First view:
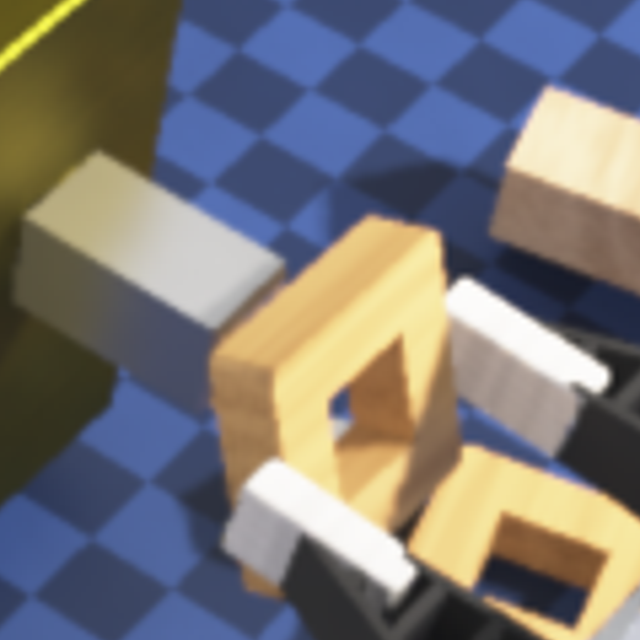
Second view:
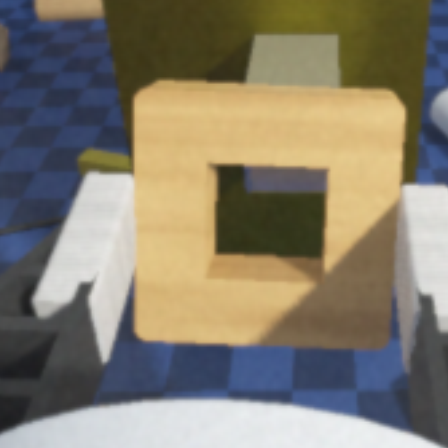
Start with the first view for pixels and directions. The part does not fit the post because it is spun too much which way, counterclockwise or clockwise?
clockwise
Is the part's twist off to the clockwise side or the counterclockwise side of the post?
clockwise
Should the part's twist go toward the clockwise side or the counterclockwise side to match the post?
counterclockwise
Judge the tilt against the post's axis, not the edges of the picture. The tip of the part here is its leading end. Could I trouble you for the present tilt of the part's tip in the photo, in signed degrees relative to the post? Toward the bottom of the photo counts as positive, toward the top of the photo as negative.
+13.8°
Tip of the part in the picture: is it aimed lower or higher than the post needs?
lower
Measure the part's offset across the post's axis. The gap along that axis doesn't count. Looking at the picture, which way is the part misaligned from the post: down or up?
Down
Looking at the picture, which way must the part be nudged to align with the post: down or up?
Up
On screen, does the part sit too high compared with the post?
No
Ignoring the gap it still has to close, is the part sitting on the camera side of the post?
Yes
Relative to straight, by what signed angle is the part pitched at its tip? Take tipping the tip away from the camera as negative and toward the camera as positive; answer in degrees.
-15.8°
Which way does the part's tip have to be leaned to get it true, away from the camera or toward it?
Toward
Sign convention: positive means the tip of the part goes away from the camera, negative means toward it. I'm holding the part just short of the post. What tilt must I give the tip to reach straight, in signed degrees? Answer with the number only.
-15.8
